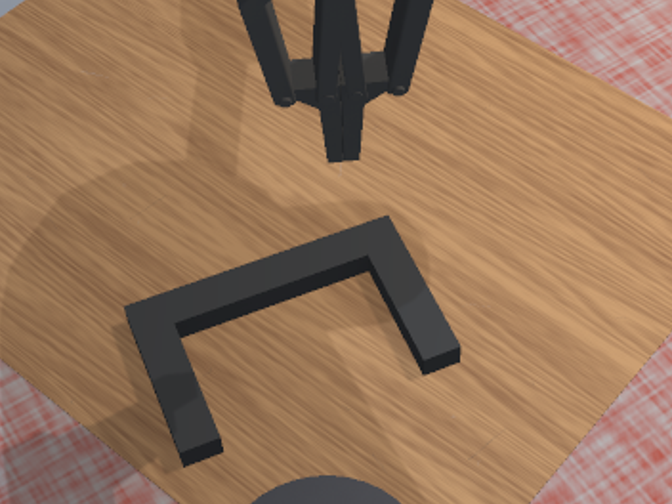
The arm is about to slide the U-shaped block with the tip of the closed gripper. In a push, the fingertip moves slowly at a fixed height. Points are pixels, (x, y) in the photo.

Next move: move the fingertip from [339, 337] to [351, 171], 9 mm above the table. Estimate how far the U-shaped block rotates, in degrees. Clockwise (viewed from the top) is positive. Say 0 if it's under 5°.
-30
